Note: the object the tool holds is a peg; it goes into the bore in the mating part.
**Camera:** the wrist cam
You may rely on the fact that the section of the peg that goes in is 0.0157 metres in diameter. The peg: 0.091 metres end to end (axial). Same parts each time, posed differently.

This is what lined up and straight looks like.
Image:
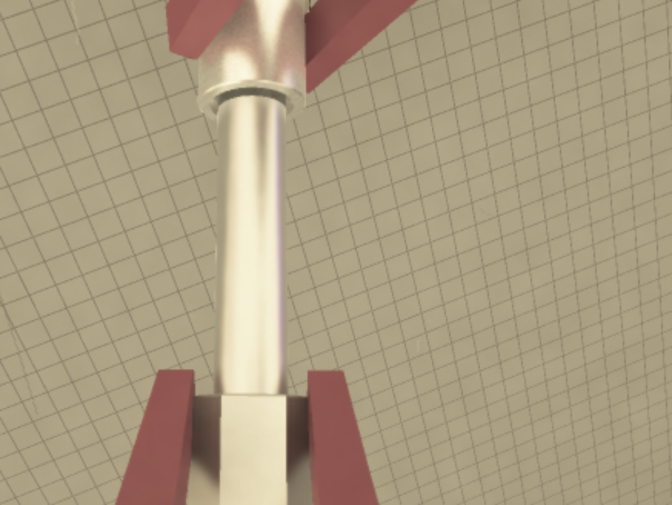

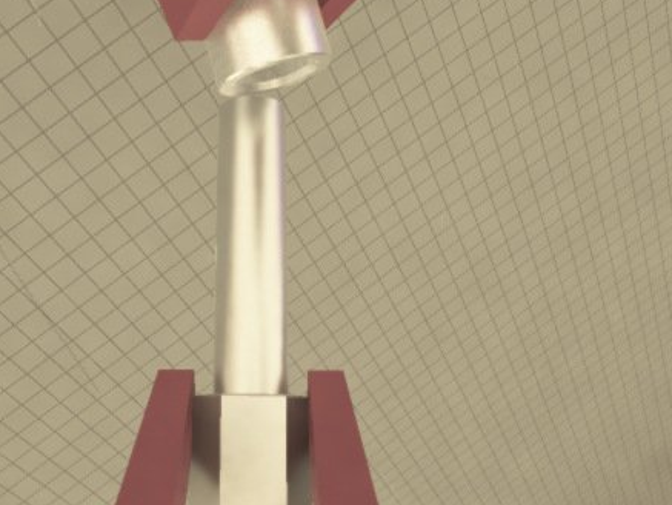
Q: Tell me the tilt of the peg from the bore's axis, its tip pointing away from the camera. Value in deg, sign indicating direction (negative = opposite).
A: 14.5
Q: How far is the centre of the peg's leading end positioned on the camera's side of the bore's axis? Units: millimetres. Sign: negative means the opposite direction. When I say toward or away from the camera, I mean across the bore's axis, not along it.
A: -14.1
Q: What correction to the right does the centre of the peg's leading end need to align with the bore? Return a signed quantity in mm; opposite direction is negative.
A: 6.9
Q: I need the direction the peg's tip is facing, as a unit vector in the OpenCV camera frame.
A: [0.01, -0.96, 0.26]
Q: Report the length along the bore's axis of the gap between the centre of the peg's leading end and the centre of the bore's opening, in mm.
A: 2.8

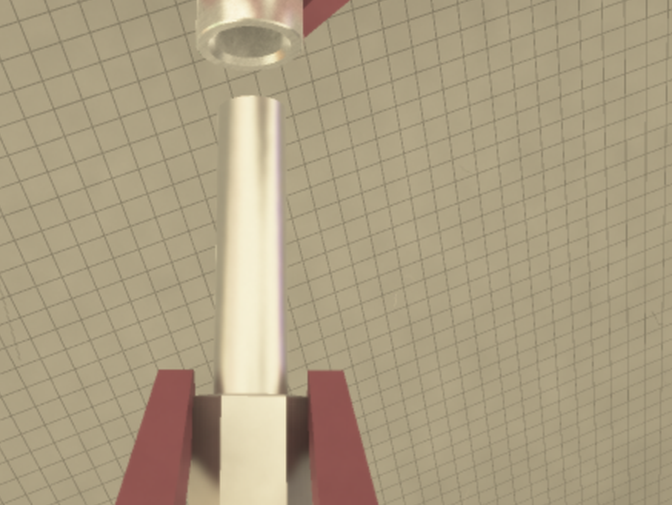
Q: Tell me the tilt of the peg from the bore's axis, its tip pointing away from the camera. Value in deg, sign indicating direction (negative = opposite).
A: 2.1
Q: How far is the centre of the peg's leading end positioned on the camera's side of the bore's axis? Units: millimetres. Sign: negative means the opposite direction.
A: -1.8
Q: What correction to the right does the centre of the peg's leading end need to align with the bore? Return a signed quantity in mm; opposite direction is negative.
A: -0.8
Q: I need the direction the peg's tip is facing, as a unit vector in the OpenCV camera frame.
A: [0.01, -0.96, 0.26]
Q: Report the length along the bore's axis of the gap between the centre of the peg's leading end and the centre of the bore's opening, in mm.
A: 15.1

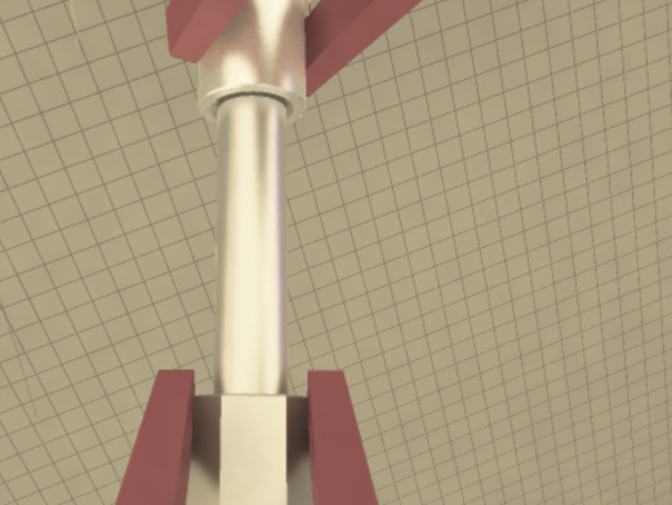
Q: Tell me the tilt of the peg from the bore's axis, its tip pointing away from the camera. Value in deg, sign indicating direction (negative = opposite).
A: 0.0
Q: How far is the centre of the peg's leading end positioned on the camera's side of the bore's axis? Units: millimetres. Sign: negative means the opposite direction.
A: -0.1
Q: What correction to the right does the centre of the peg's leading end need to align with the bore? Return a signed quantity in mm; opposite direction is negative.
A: 0.0
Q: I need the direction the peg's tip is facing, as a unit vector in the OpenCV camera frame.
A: [0.01, -0.96, 0.26]
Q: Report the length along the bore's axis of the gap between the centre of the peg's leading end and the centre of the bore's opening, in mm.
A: 0.2

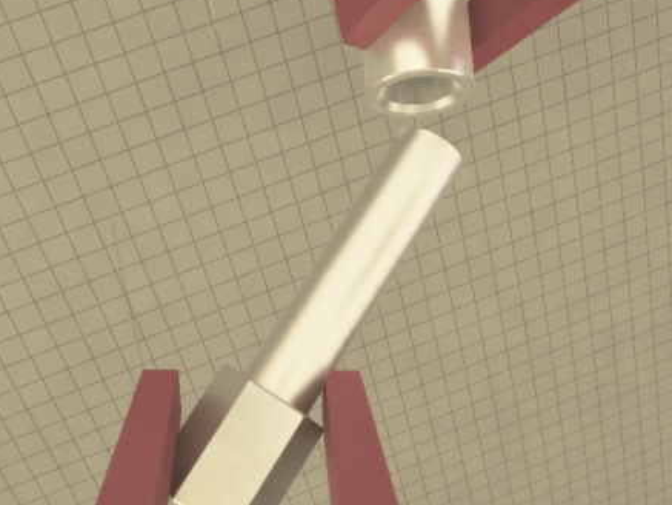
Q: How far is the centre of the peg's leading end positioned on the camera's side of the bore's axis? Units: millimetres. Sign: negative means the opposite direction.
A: 5.3
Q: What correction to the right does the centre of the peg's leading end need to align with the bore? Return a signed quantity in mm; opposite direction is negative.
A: -1.8
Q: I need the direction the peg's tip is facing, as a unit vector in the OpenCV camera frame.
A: [0.55, -0.82, 0.18]
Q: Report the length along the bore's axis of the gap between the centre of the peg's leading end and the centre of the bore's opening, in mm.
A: 15.8

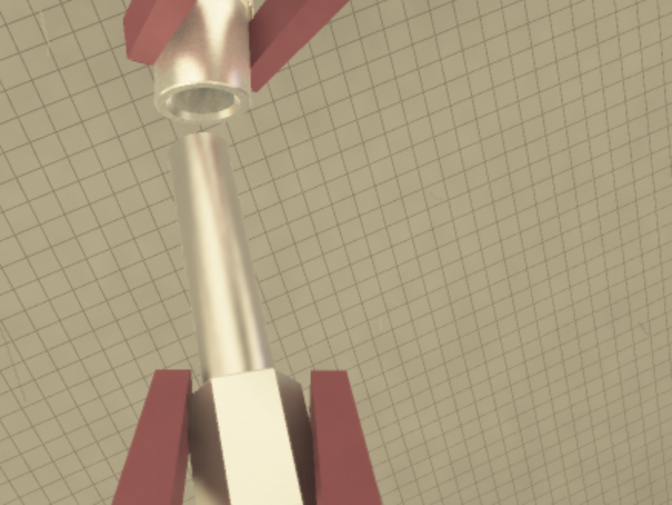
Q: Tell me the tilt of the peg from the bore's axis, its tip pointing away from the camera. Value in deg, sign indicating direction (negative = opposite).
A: 17.5
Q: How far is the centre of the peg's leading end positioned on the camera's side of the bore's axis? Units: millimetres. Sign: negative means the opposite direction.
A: -1.0
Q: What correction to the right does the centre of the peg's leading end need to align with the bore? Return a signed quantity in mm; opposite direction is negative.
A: 1.5
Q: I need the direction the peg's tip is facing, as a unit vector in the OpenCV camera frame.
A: [-0.17, -0.83, 0.53]
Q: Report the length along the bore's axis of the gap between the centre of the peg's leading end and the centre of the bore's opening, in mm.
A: 12.9

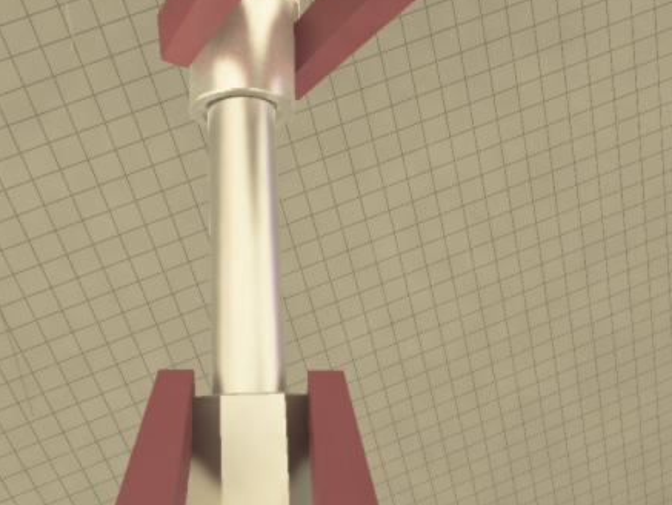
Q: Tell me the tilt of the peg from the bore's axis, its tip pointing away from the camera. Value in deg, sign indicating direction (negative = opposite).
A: 0.9
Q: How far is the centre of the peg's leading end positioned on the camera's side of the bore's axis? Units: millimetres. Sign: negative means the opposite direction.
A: 2.3
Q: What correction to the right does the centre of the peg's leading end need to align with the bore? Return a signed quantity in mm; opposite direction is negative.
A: 0.1
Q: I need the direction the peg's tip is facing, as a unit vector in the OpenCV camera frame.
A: [-0.03, -0.96, 0.28]
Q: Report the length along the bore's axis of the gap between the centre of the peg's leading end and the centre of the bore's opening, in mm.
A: 0.9
